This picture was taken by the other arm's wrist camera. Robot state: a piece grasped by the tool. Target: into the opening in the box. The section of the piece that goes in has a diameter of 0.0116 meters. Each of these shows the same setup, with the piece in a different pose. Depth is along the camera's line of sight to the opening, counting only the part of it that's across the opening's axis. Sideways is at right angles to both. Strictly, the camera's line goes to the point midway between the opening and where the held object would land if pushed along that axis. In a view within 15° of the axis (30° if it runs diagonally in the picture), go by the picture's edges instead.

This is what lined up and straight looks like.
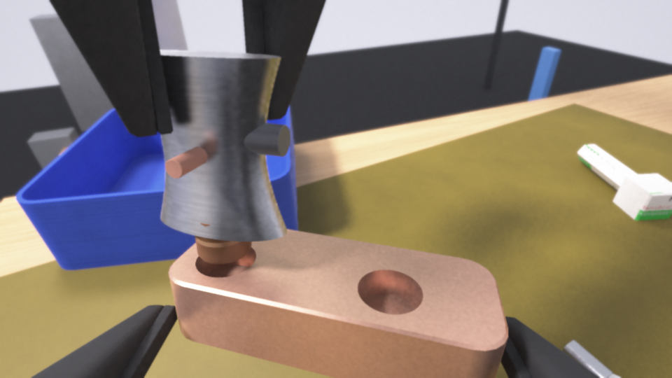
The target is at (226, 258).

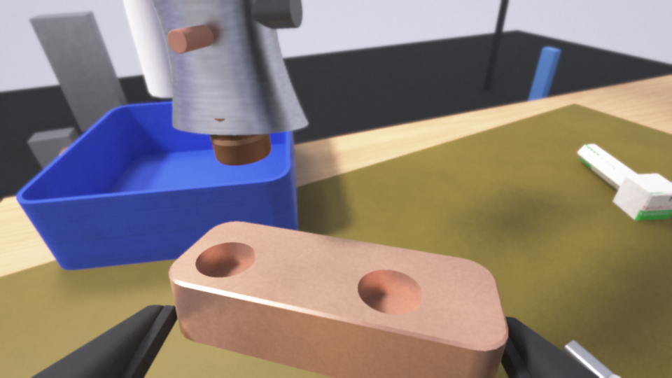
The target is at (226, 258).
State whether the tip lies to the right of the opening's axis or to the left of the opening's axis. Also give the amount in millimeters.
Right, 6 mm

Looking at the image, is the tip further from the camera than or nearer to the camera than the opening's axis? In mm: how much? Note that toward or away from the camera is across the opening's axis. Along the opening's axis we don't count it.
Further, 2 mm

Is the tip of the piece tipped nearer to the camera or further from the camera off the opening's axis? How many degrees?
Further, 3 deg
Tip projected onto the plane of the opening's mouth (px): (252, 249)
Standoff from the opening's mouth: 24 mm

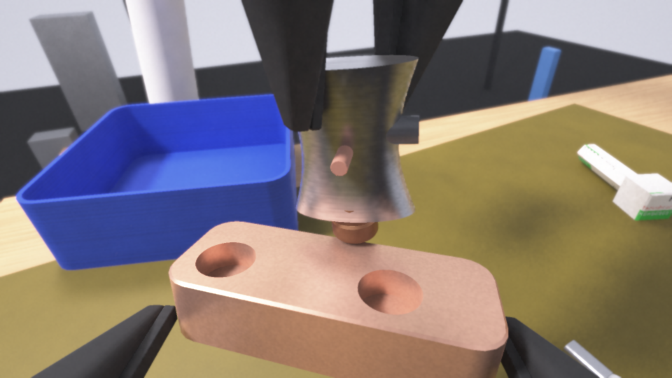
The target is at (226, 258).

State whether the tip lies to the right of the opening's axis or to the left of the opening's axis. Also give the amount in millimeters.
Right, 31 mm

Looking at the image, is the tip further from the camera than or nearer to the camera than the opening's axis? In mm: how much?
Further, 7 mm

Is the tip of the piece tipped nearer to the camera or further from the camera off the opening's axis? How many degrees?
Further, 5 deg
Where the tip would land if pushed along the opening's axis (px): (355, 235)
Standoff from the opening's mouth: 2 mm

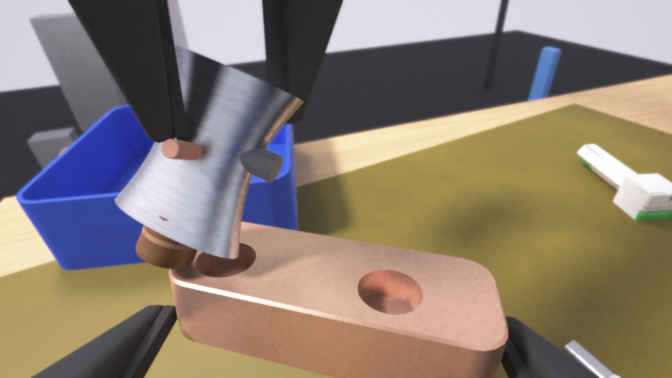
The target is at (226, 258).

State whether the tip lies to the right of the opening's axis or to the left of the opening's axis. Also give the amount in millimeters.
Left, 12 mm

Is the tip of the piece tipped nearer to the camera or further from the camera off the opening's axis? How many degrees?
Nearer, 7 deg
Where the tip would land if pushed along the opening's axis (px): (167, 268)
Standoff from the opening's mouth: 3 mm

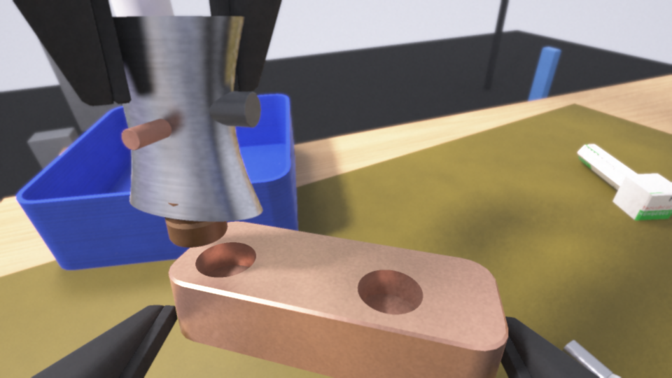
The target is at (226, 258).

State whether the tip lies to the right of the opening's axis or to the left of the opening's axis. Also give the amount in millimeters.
Left, 5 mm

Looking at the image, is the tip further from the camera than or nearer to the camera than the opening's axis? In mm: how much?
Nearer, 1 mm

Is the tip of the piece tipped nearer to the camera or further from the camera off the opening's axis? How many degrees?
Nearer, 1 deg
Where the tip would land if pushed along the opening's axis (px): (204, 264)
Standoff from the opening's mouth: 8 mm

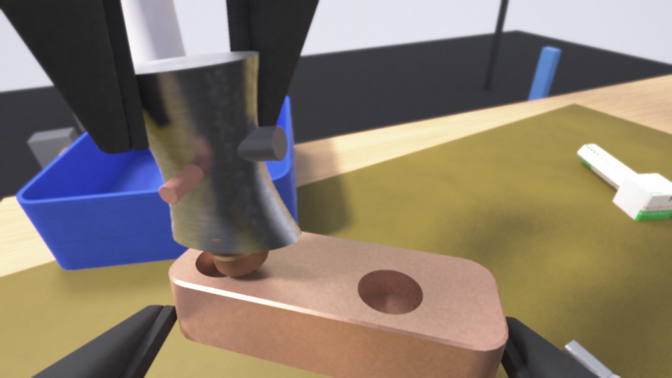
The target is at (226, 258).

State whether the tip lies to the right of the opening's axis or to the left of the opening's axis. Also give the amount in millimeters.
Right, 4 mm

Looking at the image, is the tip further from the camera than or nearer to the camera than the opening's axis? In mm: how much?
Nearer, 4 mm

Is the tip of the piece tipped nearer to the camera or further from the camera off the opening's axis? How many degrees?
Further, 3 deg
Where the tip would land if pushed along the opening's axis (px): (244, 266)
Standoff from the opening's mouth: 2 mm

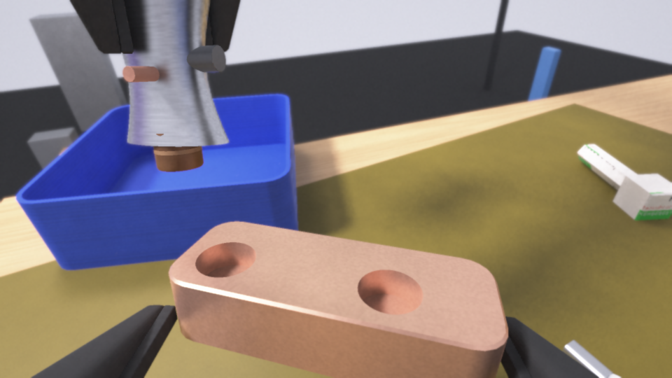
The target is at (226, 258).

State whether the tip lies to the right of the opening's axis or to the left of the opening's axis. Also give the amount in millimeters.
Left, 7 mm

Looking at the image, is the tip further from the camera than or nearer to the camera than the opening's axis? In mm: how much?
Further, 26 mm

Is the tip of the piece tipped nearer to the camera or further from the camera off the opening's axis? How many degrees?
Nearer, 7 deg
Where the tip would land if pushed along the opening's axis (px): (188, 211)
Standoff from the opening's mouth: 14 mm

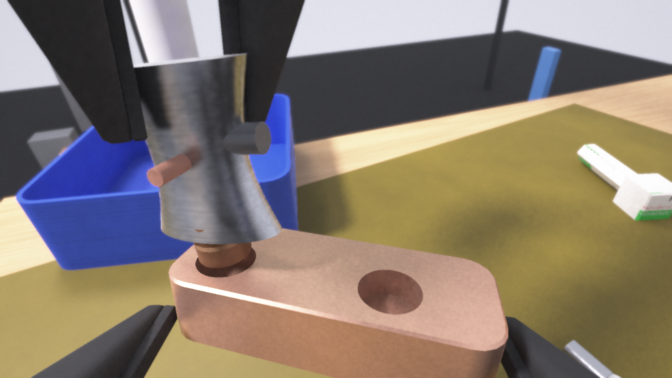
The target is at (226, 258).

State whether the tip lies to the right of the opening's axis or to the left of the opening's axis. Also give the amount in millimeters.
0 mm

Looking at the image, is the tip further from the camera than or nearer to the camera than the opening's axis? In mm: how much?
0 mm
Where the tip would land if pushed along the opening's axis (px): (226, 258)
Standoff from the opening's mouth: 1 mm
